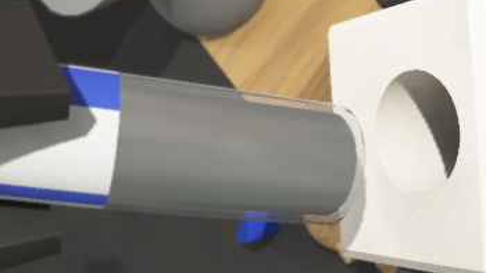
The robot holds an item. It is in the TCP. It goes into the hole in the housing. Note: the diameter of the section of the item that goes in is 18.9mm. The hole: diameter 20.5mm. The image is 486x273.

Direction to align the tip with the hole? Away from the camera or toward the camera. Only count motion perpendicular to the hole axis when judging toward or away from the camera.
toward
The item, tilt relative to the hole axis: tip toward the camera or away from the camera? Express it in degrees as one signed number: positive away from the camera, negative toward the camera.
-7
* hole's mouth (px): (414, 133)
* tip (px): (338, 165)
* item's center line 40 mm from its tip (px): (79, 137)
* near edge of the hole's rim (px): (459, 128)
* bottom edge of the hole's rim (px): (419, 196)
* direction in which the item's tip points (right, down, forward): [0.89, 0.12, 0.44]
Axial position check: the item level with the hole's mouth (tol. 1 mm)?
no
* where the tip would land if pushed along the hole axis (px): (392, 160)
